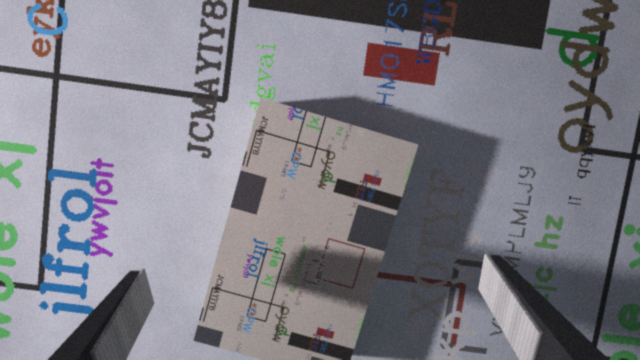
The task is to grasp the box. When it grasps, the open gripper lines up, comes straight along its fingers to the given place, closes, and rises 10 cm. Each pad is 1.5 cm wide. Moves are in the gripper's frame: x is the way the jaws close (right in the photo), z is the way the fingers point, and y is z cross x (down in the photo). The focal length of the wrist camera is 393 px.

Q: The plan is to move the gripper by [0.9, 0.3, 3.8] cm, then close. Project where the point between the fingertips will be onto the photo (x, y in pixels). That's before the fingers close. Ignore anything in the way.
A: [335, 224]

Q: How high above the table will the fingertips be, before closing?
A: 1.0 cm

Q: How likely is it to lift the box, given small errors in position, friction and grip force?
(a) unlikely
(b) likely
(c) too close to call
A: b

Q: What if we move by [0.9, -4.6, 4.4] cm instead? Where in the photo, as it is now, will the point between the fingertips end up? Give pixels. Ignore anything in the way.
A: [334, 106]

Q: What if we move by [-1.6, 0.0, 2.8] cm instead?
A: [274, 234]

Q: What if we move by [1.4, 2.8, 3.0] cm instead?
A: [350, 282]

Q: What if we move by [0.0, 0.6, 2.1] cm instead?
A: [315, 256]
